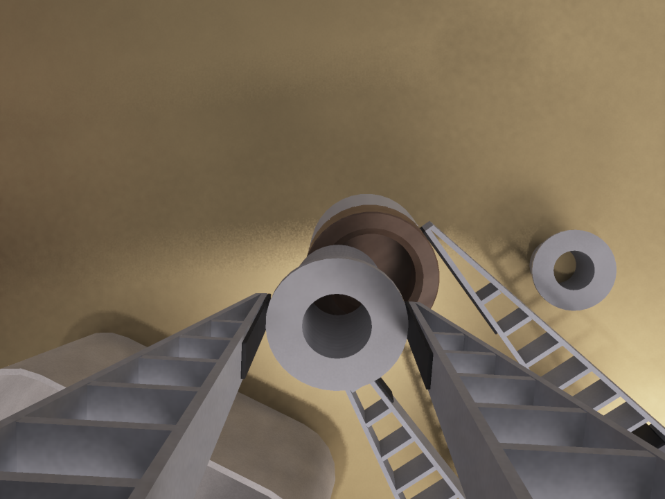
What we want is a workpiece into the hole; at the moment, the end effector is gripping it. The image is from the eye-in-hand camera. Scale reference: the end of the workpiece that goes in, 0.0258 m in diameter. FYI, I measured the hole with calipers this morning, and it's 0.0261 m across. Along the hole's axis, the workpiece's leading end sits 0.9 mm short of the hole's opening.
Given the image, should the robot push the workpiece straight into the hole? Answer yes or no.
No. Tilt the workpiece's tail end 3 deg to the near side, pivoting on its leading end. Move the workpiece 9.8 mm right and 1.6 mm to the near side. Then slide it straight in.
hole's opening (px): [371, 279]
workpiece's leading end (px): [338, 287]
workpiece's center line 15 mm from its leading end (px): [337, 306]
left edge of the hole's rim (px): [326, 282]
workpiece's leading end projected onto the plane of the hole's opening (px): [338, 286]
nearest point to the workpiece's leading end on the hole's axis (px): [371, 280]
